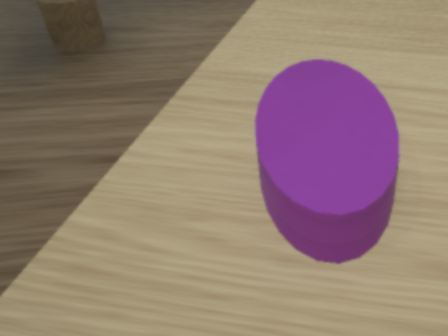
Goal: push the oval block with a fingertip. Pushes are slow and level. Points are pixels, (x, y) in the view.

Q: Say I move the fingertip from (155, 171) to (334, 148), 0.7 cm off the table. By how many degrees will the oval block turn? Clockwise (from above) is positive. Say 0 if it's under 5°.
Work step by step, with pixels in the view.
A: In the view, it goes mostly right.
The center of mass is at (325, 141). Projected to the push's height, it's at (325, 150).
The push's line passes through the center of mass.
Pushing right, through the center of mass, slides it with almost no turn.
Answer: 0
